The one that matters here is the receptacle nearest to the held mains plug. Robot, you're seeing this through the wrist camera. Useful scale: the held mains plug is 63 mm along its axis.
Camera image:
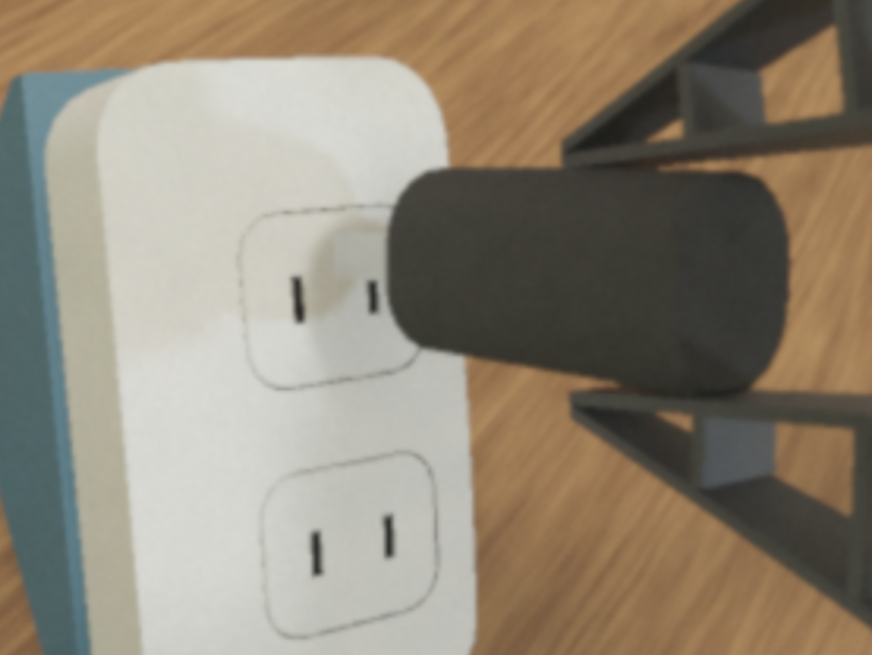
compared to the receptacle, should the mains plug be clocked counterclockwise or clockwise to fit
counterclockwise
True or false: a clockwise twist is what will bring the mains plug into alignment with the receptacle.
False
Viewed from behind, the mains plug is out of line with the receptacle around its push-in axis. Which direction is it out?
Clockwise
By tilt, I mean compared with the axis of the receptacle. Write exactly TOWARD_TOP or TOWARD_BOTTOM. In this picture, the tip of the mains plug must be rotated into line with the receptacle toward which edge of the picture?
TOWARD_BOTTOM
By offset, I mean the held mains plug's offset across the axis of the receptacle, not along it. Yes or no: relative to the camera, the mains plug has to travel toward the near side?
Yes
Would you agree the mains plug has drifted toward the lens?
No
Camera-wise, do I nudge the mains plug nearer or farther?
nearer
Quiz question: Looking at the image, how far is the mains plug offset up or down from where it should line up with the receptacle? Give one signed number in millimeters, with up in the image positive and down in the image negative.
+6.0 mm
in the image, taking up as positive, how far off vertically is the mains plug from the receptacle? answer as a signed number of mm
+6.0 mm
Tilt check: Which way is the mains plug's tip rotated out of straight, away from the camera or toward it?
The tip is rotated 4.9° toward the camera.
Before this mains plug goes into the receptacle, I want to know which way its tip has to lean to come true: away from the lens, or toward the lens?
Away from the lens
